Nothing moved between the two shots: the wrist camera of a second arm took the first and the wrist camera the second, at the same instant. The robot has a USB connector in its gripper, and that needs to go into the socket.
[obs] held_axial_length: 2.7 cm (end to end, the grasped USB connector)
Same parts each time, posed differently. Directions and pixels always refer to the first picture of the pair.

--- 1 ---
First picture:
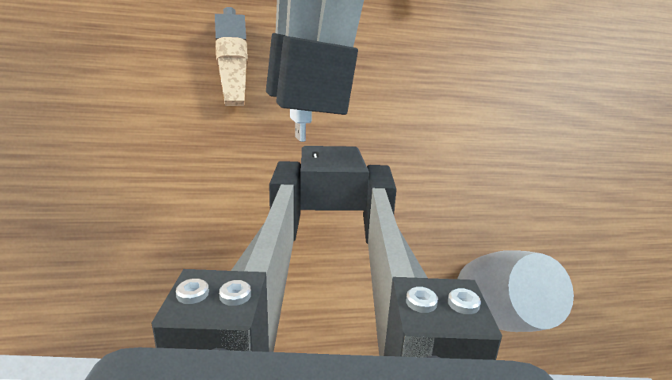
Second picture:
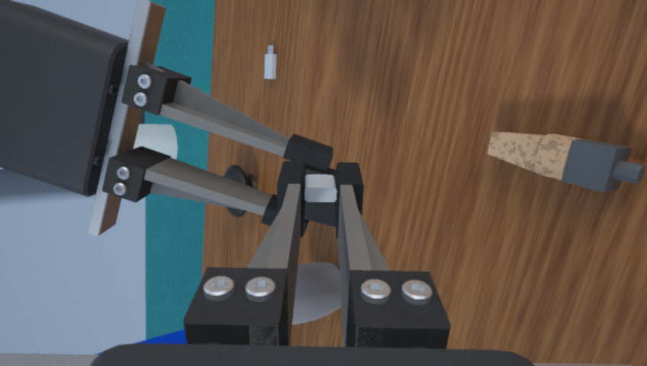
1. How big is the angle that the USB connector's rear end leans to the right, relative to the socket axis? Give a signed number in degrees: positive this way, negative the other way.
0.0
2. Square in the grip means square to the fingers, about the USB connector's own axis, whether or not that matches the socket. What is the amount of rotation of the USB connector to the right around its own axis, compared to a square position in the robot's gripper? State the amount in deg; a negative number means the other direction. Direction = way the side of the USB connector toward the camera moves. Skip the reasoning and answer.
0.1
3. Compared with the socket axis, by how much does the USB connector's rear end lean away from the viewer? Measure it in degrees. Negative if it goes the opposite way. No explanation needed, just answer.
0.0
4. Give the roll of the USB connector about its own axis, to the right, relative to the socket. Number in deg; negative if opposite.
14.2

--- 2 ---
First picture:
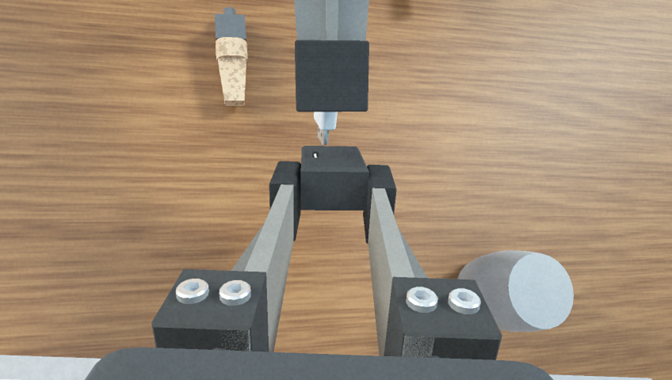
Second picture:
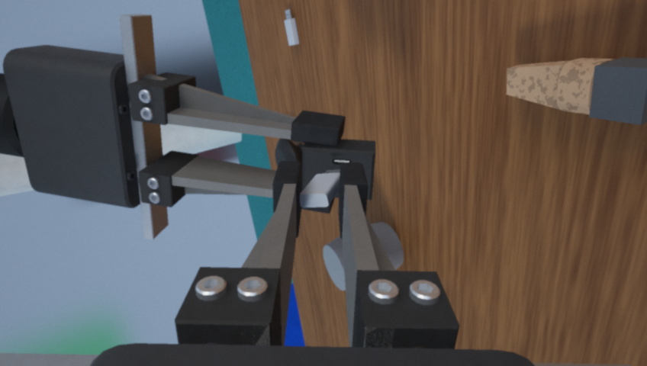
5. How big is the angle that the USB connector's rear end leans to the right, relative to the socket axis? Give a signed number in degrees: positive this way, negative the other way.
3.4
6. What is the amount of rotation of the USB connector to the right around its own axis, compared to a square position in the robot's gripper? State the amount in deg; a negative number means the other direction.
14.7
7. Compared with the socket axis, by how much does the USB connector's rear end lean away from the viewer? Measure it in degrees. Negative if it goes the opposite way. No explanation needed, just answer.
-13.2
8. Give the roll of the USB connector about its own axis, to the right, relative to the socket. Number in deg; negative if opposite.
14.0

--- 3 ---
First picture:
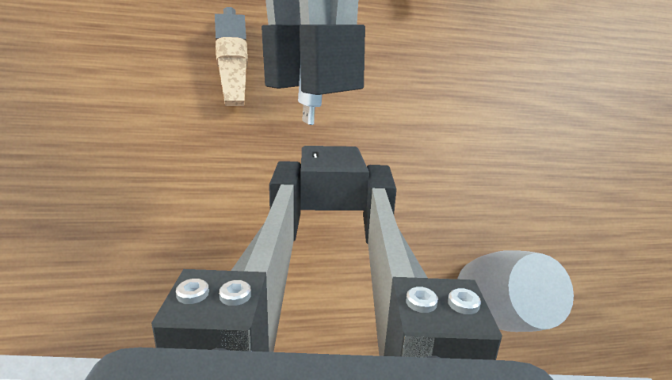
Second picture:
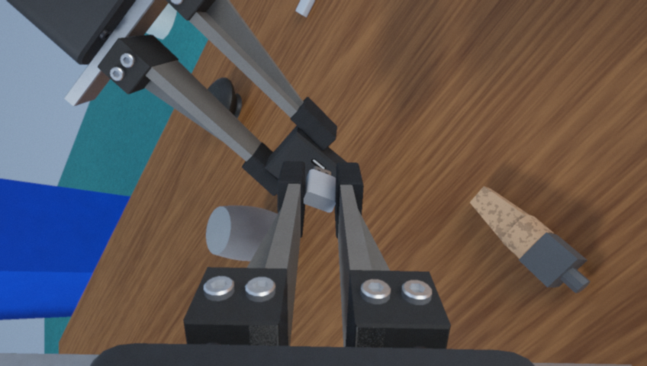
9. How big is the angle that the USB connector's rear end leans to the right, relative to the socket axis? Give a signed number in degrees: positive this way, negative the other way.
3.5
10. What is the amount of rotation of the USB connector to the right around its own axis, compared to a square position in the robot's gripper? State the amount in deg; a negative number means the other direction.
-20.5
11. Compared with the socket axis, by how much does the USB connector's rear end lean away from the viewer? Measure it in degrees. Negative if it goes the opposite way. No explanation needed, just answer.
1.3
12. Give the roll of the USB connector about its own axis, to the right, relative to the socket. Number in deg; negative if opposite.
19.2

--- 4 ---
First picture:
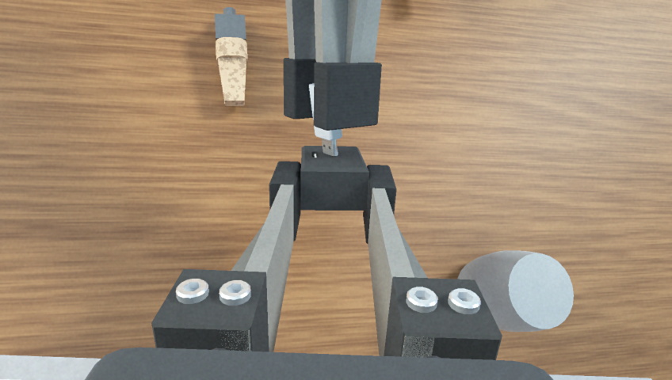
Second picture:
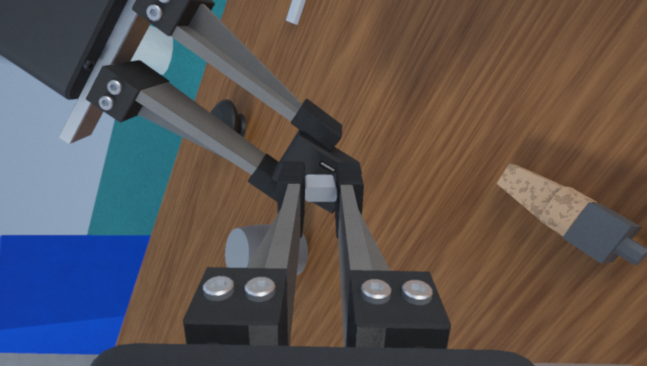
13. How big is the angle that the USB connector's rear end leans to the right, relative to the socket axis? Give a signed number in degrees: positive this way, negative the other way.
-7.9
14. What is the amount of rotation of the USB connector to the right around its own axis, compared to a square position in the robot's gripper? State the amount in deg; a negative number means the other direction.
0.2
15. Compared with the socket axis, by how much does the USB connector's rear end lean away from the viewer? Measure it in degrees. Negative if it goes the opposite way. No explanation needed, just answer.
-2.2
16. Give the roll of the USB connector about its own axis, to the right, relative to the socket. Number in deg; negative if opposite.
31.2
